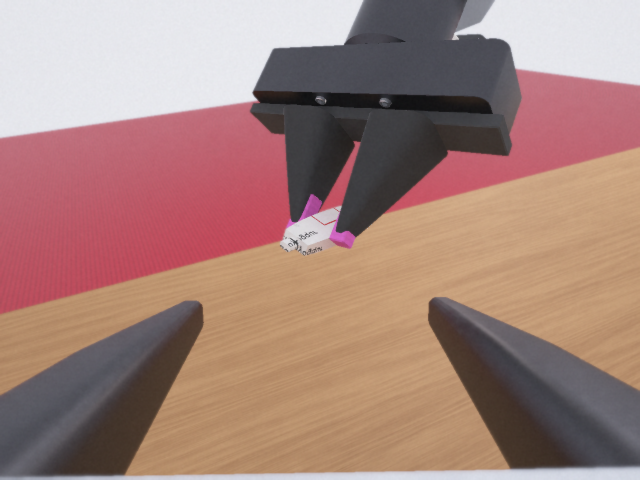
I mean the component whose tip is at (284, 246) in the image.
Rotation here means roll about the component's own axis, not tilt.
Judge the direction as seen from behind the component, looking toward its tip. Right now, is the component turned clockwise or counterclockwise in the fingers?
Counterclockwise
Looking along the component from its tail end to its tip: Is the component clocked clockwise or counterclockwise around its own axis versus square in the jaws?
Counterclockwise
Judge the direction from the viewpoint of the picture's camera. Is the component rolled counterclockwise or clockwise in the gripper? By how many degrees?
22° clockwise
